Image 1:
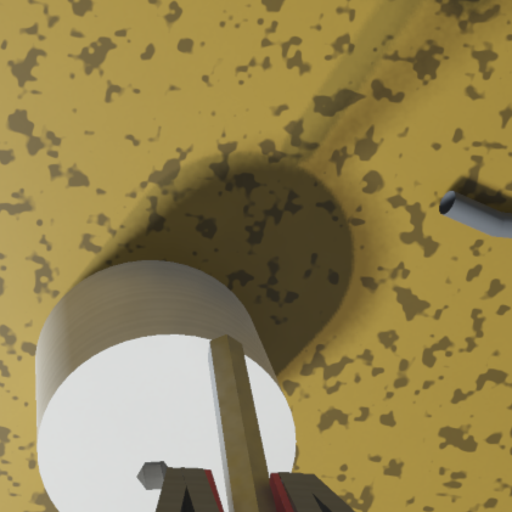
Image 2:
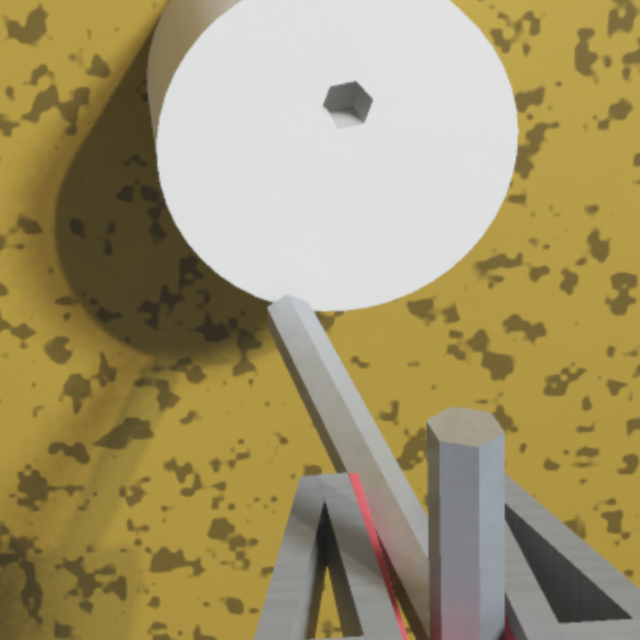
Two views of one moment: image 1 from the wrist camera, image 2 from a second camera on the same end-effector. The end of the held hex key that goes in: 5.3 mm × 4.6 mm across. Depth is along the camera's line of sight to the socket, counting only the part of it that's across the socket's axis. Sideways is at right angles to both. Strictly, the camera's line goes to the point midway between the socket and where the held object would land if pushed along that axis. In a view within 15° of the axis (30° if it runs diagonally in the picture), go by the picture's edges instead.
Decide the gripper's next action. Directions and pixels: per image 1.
Tilt the held hex key's rear end 5° right and 3° away from the camera, pivoting on its tip. Roll it 22° clockwise, as seen from its rear end. Move the held hex key 14 mm left and 19 mm away from the camera. Then guide it straight in.
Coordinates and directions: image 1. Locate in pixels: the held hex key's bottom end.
[224, 349]
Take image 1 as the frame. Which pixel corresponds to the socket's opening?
[155, 475]
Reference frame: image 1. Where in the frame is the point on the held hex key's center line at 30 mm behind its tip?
[244, 466]
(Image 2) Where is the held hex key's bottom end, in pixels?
[287, 314]
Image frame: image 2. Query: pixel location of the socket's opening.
[347, 105]
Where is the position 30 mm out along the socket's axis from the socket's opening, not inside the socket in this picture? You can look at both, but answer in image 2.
[407, 210]
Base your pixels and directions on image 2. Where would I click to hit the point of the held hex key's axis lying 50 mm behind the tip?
[440, 611]
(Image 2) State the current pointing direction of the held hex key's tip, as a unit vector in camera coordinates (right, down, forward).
[-0.10, -0.28, 0.95]
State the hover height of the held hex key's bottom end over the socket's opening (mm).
2 mm
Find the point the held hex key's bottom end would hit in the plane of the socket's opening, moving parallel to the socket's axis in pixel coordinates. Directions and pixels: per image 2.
[285, 306]
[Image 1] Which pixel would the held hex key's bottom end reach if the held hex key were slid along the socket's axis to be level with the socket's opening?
[222, 343]
